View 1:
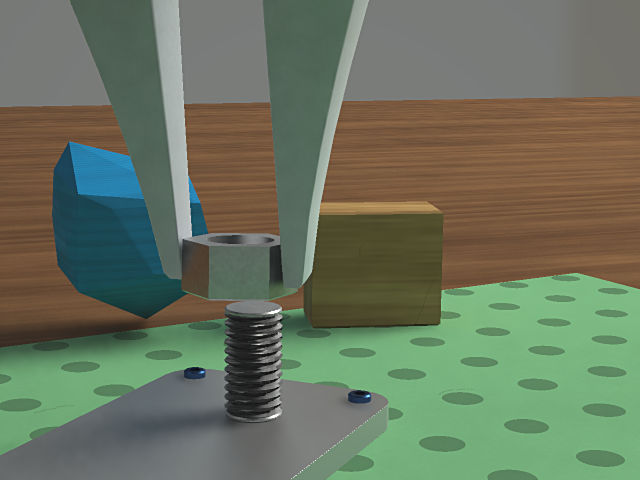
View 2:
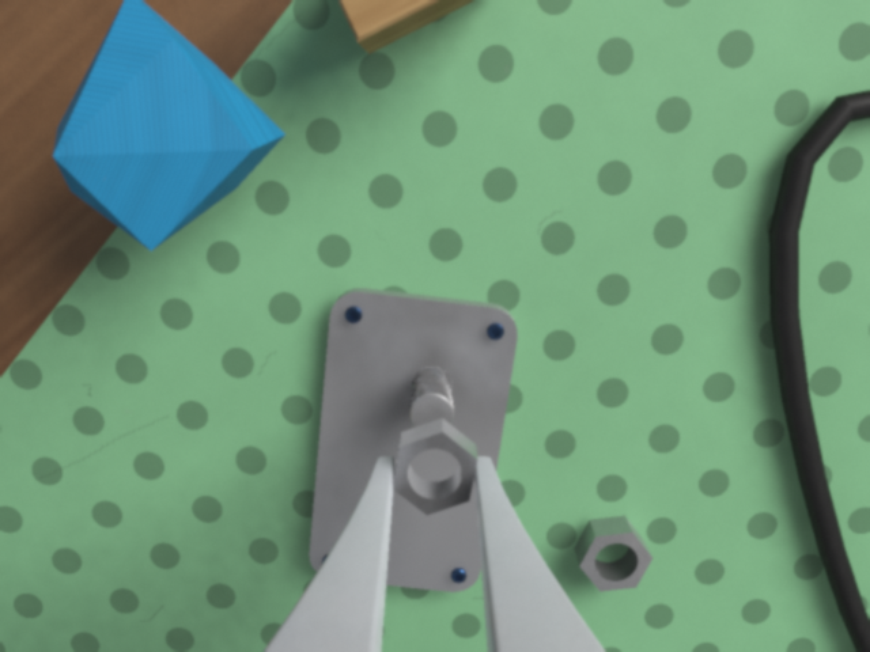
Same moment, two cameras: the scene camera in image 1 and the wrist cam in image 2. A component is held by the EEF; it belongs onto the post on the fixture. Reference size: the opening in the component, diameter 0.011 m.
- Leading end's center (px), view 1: (239,292)
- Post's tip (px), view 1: (253,306)
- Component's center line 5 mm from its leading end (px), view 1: (240,261)
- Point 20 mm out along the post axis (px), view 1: (253,188)
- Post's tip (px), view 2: (431,414)
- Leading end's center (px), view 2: (434,457)
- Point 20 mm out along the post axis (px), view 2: (431,454)
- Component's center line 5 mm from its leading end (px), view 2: (434,467)
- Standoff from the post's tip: 4.3 mm
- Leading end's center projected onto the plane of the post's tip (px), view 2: (434,449)
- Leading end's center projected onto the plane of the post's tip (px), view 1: (239,318)
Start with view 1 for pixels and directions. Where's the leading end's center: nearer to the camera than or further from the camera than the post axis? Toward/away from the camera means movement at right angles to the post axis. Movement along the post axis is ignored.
Nearer
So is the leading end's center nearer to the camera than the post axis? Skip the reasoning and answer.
Yes
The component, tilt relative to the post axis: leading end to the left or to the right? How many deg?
Left, 1°
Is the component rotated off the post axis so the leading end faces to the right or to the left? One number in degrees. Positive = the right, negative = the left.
-1
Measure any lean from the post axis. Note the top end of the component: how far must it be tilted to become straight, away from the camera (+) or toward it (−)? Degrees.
-3°
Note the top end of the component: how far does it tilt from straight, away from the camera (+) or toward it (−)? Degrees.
3°
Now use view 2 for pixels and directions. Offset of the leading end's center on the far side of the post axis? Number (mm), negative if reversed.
8.1
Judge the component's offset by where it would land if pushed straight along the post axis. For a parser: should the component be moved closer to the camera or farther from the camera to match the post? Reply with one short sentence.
It should be moved closer to the camera.
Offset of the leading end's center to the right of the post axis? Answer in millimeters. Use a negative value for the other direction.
0.7
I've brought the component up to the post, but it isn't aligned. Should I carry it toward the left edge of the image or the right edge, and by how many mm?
The left edge, 0.7 mm
